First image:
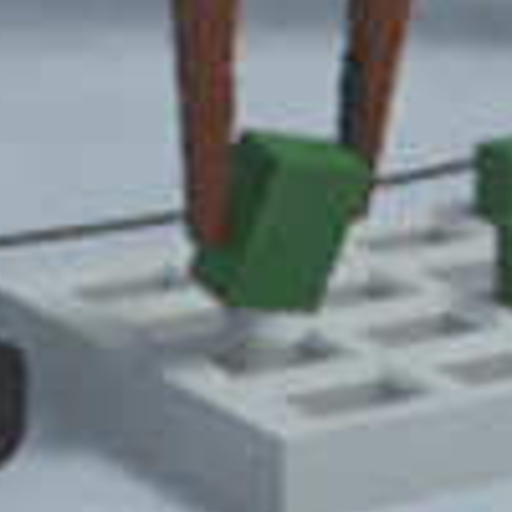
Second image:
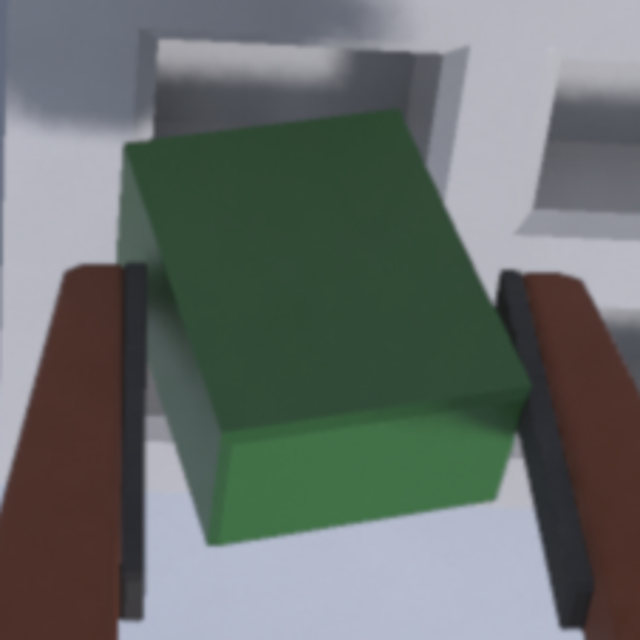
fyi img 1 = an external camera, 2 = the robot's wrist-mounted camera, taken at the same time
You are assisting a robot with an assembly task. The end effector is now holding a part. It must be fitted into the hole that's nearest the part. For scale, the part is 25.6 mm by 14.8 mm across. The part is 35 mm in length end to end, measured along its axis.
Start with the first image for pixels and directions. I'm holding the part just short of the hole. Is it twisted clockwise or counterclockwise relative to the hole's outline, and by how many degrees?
Counterclockwise, 2 degrees.

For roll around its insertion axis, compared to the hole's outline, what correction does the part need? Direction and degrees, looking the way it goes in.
Clockwise 2°

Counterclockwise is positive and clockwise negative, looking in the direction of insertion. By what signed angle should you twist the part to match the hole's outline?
-2°

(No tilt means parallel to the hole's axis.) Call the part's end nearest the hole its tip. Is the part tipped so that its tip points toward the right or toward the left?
Its tip points toward the left.

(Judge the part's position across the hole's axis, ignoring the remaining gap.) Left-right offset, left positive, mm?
4.8 mm

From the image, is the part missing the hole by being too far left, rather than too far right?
Yes

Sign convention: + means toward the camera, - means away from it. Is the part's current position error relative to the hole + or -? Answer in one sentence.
The error is +.

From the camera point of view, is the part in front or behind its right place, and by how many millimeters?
In front, 1.5 mm

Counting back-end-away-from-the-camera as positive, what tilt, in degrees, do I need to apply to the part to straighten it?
3 degrees

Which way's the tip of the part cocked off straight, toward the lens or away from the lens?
Away

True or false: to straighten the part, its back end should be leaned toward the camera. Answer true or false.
false
